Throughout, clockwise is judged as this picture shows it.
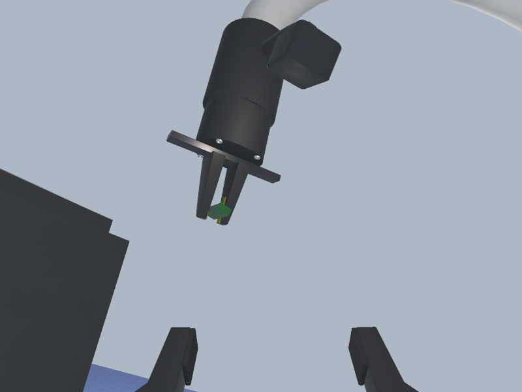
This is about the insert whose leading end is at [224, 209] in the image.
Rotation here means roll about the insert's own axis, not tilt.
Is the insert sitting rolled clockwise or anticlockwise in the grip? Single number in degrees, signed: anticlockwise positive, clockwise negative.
-15.0
